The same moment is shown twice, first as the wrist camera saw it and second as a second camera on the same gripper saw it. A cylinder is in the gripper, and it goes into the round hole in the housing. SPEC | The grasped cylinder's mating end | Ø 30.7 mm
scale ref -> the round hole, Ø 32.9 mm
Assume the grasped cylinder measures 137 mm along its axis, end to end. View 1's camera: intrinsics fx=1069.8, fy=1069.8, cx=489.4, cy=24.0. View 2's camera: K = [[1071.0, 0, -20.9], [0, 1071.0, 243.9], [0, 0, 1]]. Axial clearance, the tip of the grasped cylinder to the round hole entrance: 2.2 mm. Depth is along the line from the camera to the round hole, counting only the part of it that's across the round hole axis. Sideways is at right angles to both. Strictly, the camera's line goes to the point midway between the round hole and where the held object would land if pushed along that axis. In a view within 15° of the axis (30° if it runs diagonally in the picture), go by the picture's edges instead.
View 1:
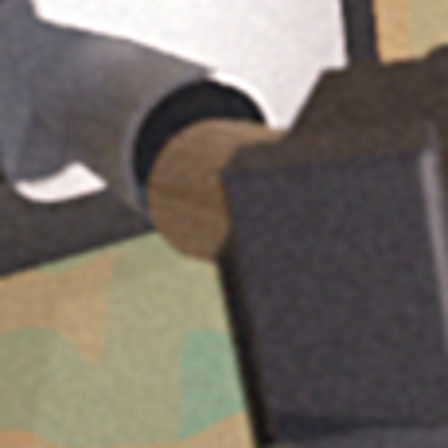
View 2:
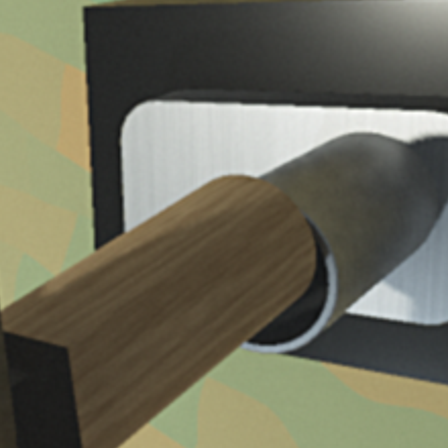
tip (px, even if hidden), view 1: x=211, y=189
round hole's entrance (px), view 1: x=205, y=151
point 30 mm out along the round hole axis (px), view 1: x=264, y=182
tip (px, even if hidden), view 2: x=251, y=239
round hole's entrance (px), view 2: x=254, y=274
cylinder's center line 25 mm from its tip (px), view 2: x=187, y=286
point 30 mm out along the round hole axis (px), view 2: x=188, y=318
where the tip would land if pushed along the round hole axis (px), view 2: x=256, y=237
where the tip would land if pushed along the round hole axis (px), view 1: x=207, y=187

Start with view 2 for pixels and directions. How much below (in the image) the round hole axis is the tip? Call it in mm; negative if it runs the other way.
-8.3

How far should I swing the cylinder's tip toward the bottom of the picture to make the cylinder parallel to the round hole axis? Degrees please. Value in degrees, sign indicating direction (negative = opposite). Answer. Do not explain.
+7

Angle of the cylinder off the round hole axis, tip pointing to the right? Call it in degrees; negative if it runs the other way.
+4
